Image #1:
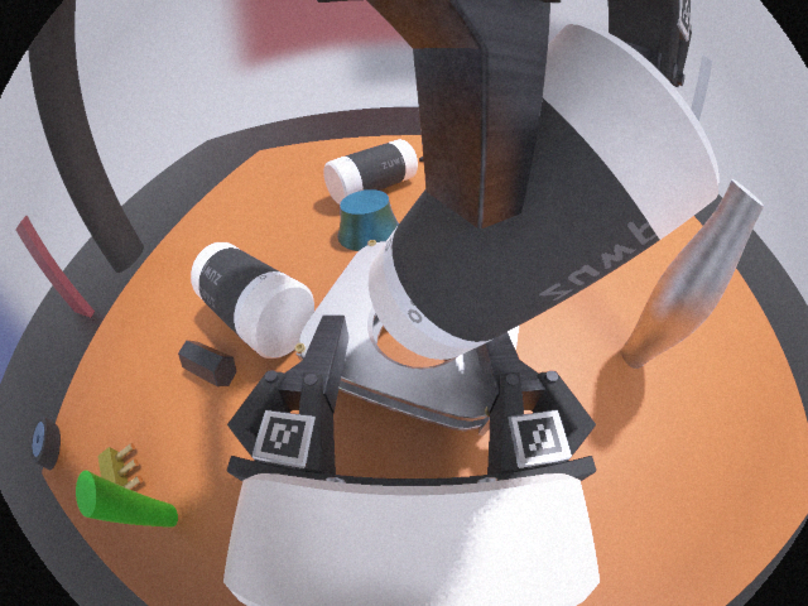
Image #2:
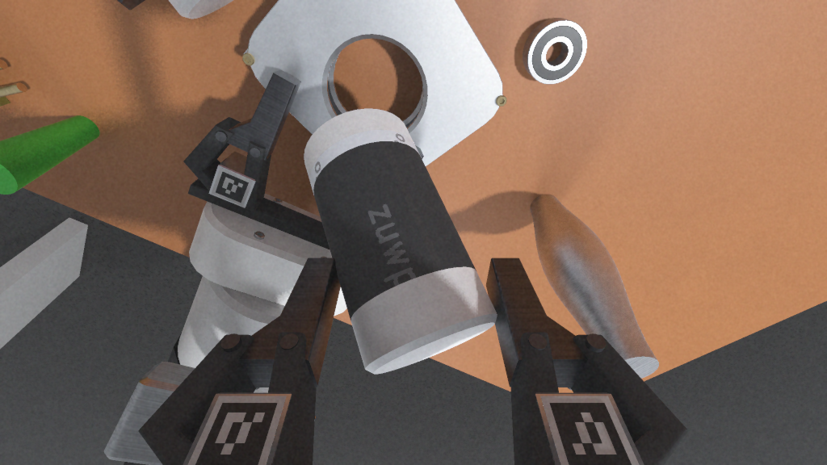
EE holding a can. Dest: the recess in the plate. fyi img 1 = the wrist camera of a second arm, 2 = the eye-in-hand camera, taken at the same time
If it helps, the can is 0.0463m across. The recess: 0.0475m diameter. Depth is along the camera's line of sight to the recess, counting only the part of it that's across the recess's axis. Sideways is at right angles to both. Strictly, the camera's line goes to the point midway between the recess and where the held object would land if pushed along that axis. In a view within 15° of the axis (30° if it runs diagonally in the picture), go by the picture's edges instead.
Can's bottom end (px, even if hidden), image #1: [427, 297]
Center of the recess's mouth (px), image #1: [421, 320]
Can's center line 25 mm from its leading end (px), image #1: [472, 259]
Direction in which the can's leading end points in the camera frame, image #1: [-0.49, 0.45, 0.75]
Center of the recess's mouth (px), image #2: [375, 94]
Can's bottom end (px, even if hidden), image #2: [357, 148]
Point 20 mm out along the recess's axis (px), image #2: [371, 107]
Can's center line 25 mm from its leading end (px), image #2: [374, 193]
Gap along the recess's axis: 33 mm
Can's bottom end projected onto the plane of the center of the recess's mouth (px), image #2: [365, 121]
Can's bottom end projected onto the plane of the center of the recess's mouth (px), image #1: [426, 346]

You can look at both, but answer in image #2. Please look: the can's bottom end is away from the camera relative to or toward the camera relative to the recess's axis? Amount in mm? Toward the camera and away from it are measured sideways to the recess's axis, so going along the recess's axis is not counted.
15 mm away

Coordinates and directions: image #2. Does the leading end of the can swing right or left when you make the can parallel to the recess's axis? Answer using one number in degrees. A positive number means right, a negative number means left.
29

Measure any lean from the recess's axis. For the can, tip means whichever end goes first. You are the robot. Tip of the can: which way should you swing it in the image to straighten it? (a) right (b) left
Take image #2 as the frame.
a

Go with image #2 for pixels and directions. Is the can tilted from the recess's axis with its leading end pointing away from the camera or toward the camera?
Toward

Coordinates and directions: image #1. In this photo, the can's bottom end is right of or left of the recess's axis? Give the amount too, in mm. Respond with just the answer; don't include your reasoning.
2 mm right

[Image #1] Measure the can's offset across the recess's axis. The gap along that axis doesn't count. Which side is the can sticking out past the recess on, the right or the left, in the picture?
right
